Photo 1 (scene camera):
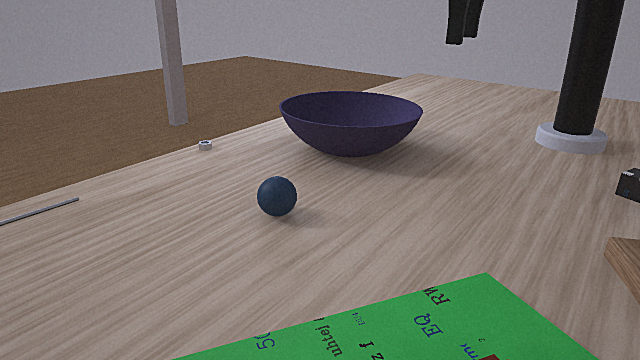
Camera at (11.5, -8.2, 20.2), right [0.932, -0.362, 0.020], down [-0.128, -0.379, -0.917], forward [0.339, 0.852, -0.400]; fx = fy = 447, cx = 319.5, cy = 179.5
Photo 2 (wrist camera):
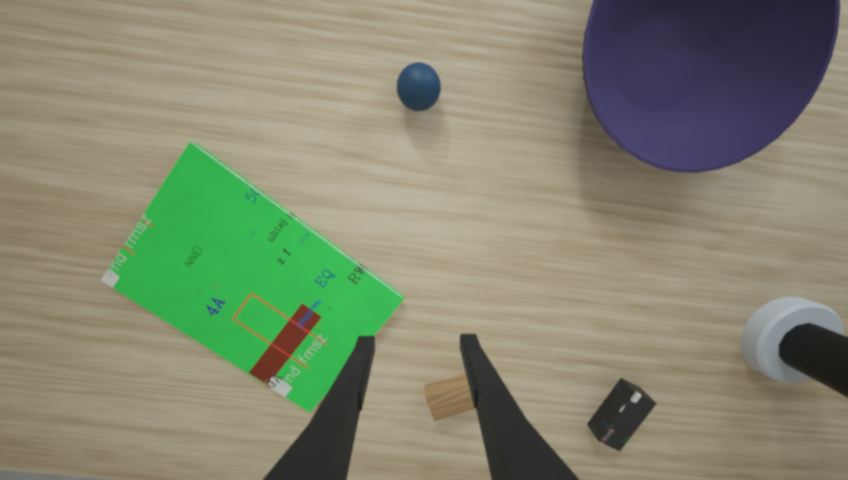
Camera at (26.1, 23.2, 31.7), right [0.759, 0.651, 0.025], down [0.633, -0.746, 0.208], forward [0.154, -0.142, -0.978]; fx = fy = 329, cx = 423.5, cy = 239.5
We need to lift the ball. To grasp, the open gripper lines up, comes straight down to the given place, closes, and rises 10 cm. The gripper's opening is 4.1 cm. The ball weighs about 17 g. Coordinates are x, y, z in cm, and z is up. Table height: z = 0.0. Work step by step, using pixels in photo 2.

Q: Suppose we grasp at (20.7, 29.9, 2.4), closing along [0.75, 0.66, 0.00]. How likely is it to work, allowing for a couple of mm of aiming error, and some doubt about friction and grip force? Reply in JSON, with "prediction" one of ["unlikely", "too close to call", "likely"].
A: Open fingertips: (392, 63) and (442, 63)
Their height above the table: 2.4 cm
Way in: clear.
The fingers overlap it by 0.7 cm from their tips.
They meet a corner or a slope.
That's too steep for friction to hold.
Answer: {"prediction": "unlikely"}
